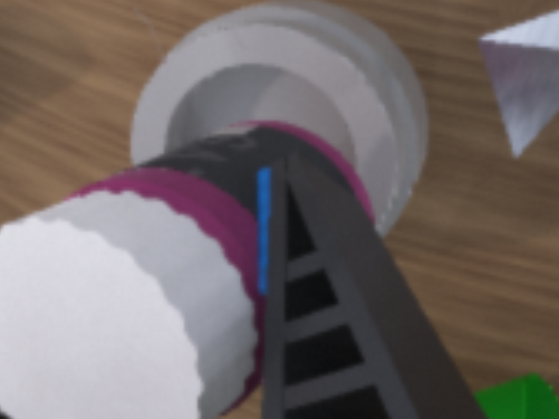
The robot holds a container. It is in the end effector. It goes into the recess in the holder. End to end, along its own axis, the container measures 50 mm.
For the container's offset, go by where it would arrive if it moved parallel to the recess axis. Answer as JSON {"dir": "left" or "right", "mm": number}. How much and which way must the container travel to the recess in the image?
{"dir": "left", "mm": 8.0}
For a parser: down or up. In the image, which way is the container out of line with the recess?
down
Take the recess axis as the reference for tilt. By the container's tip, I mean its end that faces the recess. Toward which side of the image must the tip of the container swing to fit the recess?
Left
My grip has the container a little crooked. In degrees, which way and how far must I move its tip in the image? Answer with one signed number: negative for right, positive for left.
7.7°
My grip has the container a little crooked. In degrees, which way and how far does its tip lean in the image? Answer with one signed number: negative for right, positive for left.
-7.7°
